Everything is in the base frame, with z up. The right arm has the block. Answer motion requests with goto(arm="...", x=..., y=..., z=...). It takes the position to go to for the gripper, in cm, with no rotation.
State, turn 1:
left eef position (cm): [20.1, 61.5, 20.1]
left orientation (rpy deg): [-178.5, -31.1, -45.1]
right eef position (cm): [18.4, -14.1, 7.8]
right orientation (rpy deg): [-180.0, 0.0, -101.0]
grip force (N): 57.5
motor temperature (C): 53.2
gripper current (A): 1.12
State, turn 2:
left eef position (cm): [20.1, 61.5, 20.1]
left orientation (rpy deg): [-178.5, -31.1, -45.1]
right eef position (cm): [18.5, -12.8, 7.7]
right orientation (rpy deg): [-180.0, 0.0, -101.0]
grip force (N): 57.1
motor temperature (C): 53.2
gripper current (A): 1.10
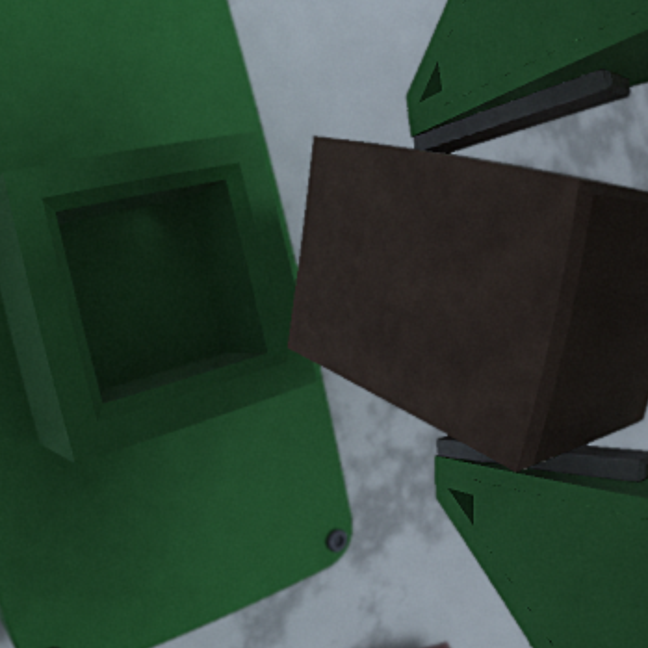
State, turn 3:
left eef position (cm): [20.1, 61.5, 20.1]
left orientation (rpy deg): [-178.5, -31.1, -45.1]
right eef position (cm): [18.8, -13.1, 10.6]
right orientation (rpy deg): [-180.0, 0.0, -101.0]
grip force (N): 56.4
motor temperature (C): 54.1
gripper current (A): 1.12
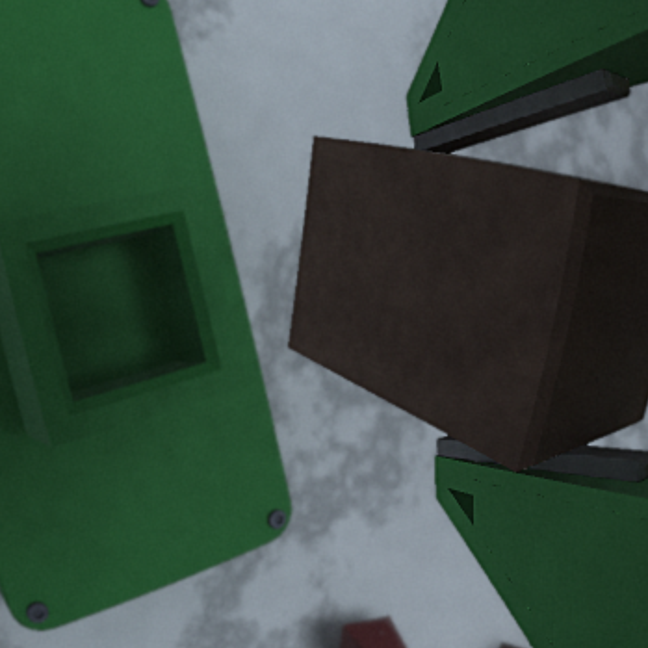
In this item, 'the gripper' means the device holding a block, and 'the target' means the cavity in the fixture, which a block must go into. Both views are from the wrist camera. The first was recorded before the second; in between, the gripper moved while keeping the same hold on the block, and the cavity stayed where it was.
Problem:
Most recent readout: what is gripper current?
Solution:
1.12 A
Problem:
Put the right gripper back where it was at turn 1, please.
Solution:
goto(arm="right", x=18.4, y=-14.1, z=7.8)
